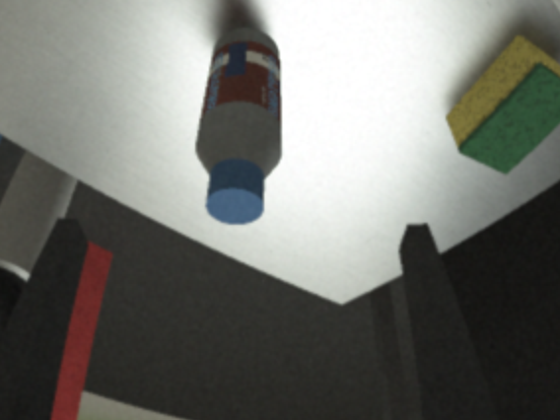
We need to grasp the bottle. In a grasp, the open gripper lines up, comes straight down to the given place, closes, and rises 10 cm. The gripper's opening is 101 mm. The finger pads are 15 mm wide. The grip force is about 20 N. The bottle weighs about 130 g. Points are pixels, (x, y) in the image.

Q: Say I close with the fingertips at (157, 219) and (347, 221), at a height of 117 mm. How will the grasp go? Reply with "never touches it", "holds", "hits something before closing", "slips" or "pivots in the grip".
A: never touches it
